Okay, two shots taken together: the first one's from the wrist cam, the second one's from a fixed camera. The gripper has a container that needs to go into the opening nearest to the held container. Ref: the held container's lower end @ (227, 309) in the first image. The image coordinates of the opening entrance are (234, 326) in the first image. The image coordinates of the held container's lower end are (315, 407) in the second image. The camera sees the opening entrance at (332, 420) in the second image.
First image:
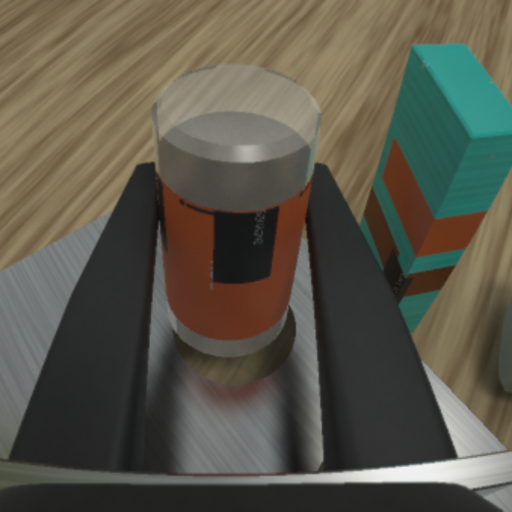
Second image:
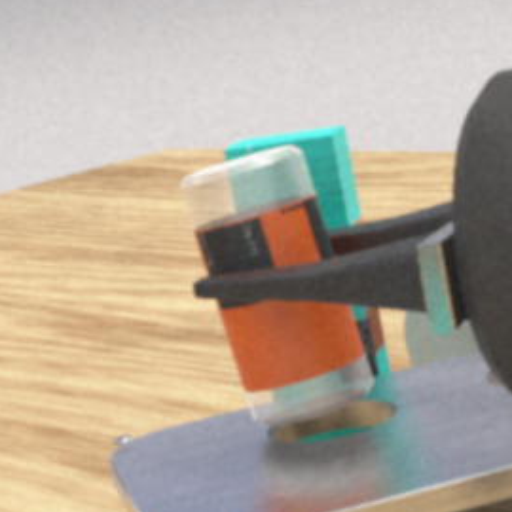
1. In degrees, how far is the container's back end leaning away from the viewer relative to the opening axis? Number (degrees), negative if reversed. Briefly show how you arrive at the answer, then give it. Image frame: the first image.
Lower end at (227, 309)
50 mm back along its center line: (234, 167)
If it were straight, that would be at (227, 191)
The difference has a component of 25.2 px away from the viewer
At about 3.73 px/mm, that's 25.2 / 3.73 = 6.8 mm
Its back end leans asin(6.8 / 50) = 8° that way, so its lower end points toward the viewer
=> +8

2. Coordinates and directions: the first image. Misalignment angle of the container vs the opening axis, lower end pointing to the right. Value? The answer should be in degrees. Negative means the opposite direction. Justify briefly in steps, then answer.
Lower end at (227, 309)
50 mm back along its center line: (234, 167)
If it were straight, that would be at (227, 191)
The difference has a component of 6.0 px to the right
At about 4.97 px/mm, that's 6.0 / 4.97 = 1.2 mm
Its back end leans asin(1.2 / 50) = 1° that way, so its lower end points to the left
=> -1

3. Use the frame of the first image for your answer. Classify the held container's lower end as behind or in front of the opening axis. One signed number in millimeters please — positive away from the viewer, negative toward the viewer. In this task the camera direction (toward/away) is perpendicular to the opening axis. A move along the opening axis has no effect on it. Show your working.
The first image: lower end at (227, 309), opening at (234, 326)
The second image: lower end at (315, 407), opening at (332, 420)
Let g be the gap along the axis, d the offset away from the first image's camera, and s the offset to the right in the first image
s ≈ -2.1 mm
In the first image it looks 4.5 mm out along the axis: 0.44 g + 0.9 d + 0.01 s = 4.5
In the second image it looks 4.3 mm out along the axis: 0.97 g + 0.12 d + 0.23 s = 4.3
Solving: g = 4.6 mm, d = 2.8 mm
=> +2.8

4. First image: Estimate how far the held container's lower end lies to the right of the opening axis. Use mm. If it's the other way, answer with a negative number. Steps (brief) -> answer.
Lower end at (227, 309), opening at (234, 326)
Gap along the axis ≈ 4.6 mm
Pushed straight in, it lands at (227, 317)
Its miss has a component of 7.6 px to the left
Scale that way ≈ 3.6 px/mm
Offset = 7.6 / 3.6 = 2.1 mm
=> -2.1
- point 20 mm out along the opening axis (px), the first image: (235, 291)
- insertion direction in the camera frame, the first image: [0.00, 0.64, 0.77]
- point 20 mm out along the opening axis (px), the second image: (317, 347)
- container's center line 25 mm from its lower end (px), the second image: (287, 315)
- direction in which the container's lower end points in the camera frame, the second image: [0.28, 0.95, 0.14]
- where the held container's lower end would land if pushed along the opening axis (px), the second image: (319, 424)

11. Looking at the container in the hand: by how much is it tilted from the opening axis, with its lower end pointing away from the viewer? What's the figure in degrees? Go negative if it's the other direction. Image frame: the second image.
-5

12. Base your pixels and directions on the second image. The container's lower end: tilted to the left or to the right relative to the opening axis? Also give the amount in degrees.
6° right

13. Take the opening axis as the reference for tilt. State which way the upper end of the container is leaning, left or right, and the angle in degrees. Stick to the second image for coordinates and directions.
Left, 6 degrees
